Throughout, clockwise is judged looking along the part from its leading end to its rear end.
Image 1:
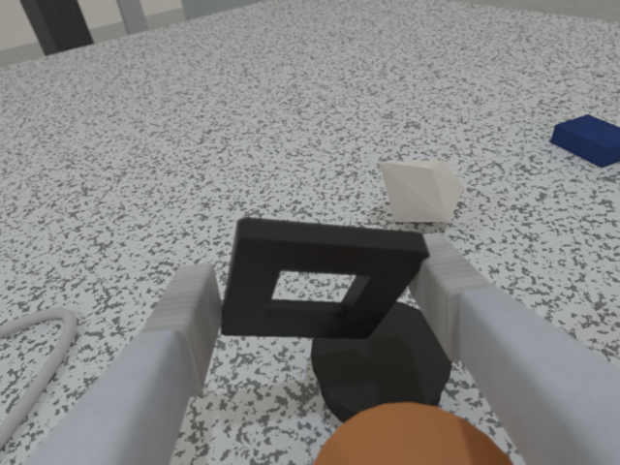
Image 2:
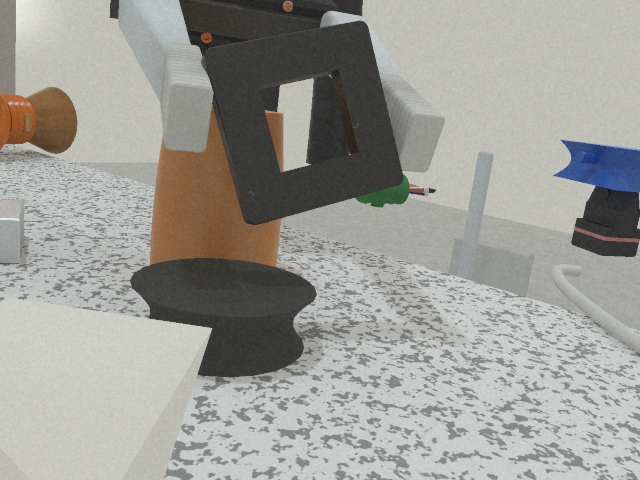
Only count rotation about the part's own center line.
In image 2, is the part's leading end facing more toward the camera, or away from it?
Toward
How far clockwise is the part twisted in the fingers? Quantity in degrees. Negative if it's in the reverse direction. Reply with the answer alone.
-18
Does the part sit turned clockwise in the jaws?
No
